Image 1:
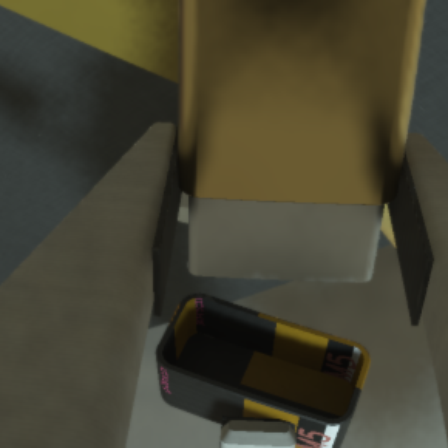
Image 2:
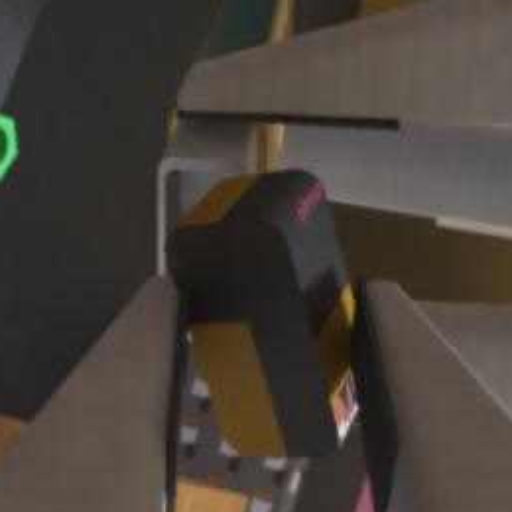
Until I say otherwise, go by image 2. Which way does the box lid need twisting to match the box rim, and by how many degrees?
Clockwise, 18°
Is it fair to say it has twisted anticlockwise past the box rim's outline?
Yes
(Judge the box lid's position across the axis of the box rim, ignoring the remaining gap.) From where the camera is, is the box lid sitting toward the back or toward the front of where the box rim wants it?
front
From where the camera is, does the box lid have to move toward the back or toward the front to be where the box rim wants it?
back
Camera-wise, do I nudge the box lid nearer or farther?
farther
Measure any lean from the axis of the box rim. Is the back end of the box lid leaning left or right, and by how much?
Left, 15°
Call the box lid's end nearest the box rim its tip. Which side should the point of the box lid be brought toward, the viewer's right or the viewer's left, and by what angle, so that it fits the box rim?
The viewer's left, 15°
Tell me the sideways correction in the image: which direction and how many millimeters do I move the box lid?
Left, 13 mm
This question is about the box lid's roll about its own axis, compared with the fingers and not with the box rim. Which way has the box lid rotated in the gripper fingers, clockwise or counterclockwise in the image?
Counterclockwise
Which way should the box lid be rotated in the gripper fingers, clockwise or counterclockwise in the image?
Clockwise
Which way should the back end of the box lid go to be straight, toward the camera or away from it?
Toward the camera, by 2°.
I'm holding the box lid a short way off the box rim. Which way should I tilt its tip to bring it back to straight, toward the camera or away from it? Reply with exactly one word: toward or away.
away
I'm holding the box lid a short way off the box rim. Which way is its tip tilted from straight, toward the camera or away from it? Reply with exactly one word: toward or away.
toward
